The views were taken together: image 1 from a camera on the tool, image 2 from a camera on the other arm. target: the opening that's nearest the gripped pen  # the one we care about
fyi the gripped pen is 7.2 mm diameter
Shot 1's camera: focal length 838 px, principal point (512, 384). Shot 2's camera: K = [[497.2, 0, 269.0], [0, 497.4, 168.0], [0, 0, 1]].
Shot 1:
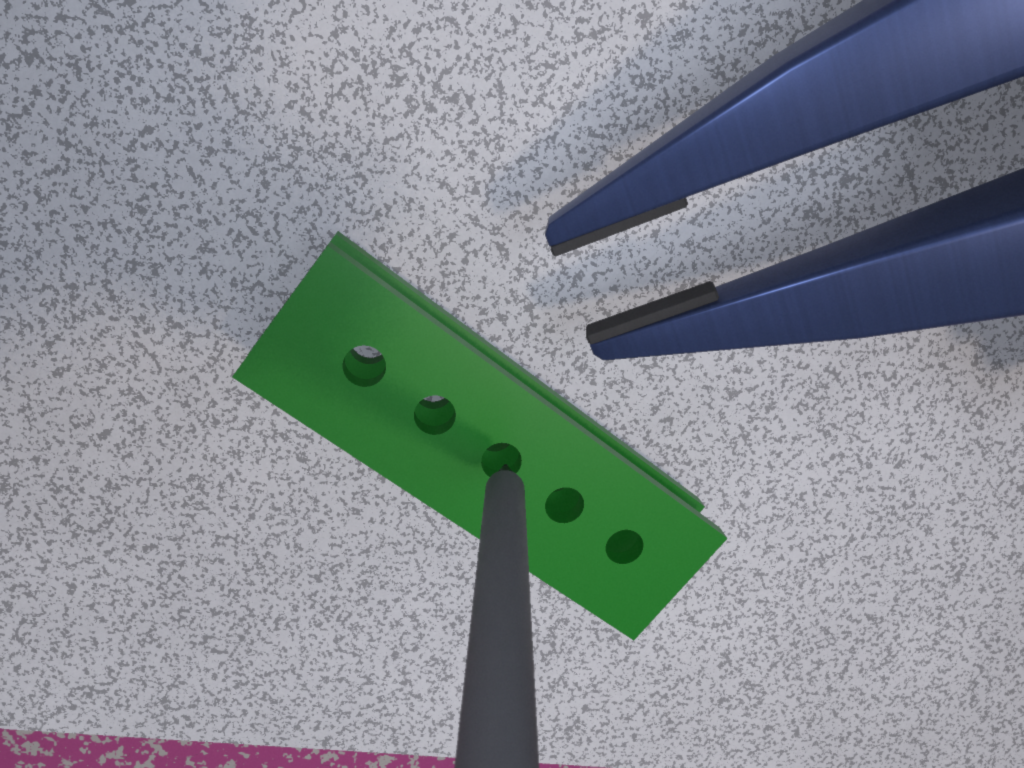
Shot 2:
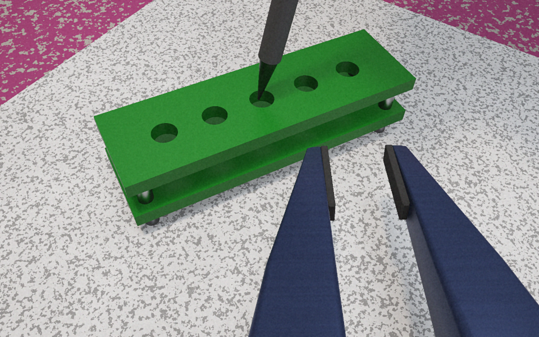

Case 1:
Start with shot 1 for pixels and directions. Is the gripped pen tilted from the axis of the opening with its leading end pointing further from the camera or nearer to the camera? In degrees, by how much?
10° further

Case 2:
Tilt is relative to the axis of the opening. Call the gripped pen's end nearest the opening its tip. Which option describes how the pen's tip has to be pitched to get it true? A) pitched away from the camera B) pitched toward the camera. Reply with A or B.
B

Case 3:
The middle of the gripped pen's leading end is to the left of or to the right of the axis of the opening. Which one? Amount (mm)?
1 mm right

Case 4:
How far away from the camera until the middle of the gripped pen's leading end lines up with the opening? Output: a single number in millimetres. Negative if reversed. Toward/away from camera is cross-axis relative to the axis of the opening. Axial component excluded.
-1

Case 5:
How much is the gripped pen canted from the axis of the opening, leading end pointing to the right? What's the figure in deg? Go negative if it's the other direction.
4

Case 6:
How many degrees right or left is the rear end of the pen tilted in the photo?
4° left.
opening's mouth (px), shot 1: (501, 461)
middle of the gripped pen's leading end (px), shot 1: (505, 465)
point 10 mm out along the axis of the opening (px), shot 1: (506, 482)
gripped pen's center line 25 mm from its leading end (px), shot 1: (504, 502)
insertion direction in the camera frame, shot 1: [-0.10, -0.31, 0.94]
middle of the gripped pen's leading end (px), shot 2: (258, 99)
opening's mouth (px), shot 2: (261, 98)
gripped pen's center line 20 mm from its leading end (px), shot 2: (271, 49)
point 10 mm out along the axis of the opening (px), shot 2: (262, 75)
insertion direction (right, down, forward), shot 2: [-0.03, 0.63, 0.78]
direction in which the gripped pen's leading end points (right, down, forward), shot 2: [-0.21, 0.64, 0.74]
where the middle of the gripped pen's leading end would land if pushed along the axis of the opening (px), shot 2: (258, 99)
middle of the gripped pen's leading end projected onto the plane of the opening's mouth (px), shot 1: (505, 465)

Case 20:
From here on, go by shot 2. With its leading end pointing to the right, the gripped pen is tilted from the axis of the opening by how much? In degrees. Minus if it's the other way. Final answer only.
-11

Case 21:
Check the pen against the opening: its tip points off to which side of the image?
Left
